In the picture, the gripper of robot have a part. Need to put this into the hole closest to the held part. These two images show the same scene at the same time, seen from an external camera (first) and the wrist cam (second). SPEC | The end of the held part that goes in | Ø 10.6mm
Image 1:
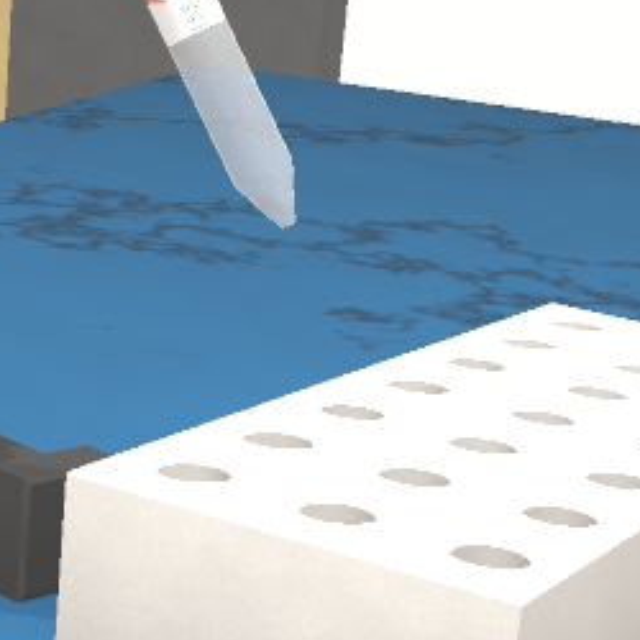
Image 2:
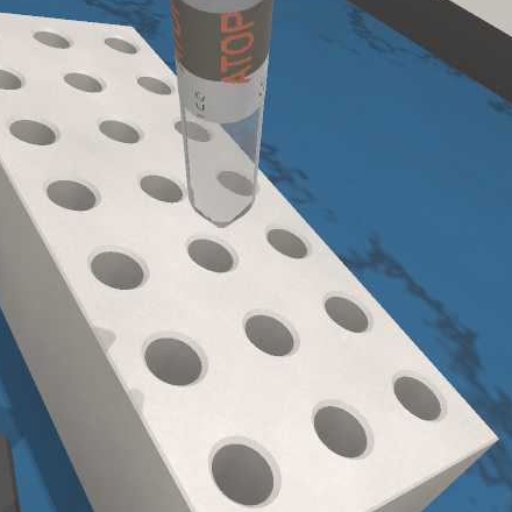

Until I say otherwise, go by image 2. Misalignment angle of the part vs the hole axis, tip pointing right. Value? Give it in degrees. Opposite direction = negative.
11.2
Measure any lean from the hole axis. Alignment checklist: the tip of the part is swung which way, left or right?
right
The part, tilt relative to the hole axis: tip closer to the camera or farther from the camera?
farther
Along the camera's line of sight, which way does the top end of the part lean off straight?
Toward the camera
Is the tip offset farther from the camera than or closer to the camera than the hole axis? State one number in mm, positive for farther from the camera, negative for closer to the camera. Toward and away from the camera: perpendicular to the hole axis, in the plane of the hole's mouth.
-1.5
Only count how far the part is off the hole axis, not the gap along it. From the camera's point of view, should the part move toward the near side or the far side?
Toward the far side.
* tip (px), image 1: (288,225)
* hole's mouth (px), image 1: (279,436)
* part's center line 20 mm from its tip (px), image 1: (235,114)
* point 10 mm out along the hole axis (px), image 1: (284,380)
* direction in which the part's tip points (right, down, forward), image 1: [0.43, 0.88, 0.22]
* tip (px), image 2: (221,221)
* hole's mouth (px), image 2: (175,357)
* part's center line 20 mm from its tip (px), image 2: (221,154)
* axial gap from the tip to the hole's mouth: 35.8 mm
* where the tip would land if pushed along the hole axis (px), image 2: (158,355)
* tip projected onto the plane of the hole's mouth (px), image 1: (267,430)
